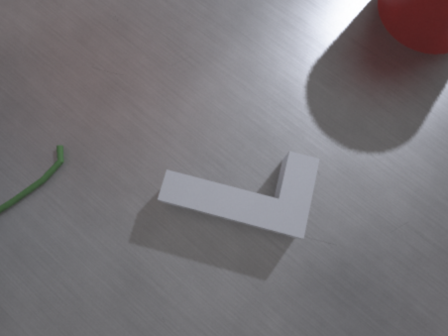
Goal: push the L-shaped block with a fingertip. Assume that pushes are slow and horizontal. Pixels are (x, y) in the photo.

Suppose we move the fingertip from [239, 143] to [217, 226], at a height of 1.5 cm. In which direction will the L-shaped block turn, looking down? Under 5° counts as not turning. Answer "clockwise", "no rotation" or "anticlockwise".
anticlockwise

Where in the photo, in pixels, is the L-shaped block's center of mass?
[248, 198]
